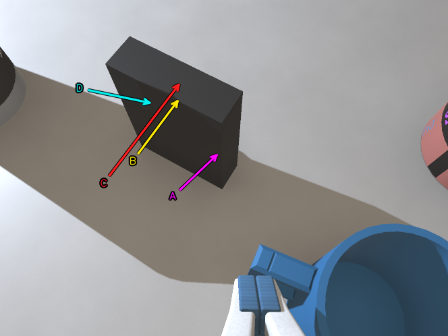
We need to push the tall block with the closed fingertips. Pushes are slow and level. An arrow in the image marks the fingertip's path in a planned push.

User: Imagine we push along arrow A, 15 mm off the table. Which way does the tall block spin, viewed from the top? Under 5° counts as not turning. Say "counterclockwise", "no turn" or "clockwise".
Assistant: counterclockwise
